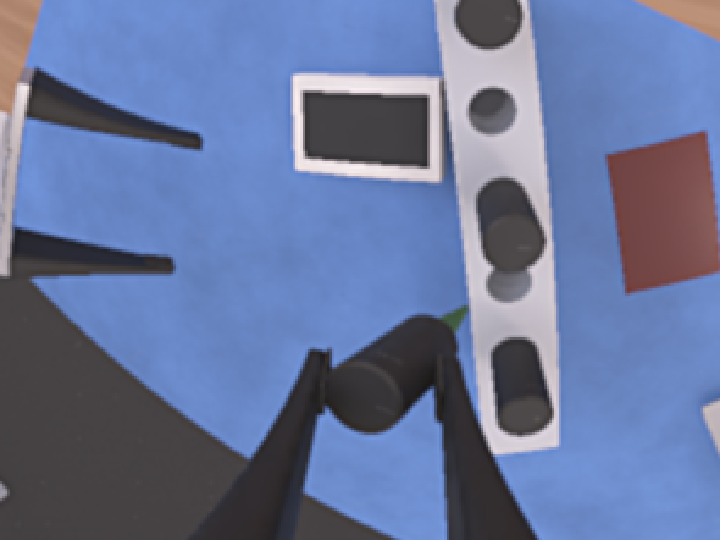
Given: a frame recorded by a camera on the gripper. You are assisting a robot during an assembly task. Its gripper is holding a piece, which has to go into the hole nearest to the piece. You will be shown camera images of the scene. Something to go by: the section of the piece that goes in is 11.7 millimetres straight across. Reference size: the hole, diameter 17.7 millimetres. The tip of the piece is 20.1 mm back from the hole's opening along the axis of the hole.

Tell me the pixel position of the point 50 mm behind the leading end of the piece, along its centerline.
(413, 355)
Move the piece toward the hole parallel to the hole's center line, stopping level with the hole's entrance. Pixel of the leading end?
(464, 283)
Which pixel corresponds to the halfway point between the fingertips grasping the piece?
(383, 367)
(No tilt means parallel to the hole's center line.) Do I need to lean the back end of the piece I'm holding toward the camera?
No.
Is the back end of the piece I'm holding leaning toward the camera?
Yes.
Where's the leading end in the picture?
(466, 308)
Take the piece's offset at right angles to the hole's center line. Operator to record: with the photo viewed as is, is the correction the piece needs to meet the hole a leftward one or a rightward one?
Rightward
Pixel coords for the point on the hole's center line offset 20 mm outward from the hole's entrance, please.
(514, 307)
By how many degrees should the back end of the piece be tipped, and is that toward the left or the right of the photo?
15.5°, toward the right.
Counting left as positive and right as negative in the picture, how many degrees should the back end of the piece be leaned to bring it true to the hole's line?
-15.5°
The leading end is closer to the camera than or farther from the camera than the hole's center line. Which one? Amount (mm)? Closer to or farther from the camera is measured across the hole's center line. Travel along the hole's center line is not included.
closer, 3 mm
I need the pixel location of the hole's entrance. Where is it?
(509, 283)
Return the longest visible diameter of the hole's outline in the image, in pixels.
47 px
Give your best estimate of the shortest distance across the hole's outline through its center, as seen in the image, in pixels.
39 px
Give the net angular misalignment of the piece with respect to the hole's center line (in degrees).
21.3°
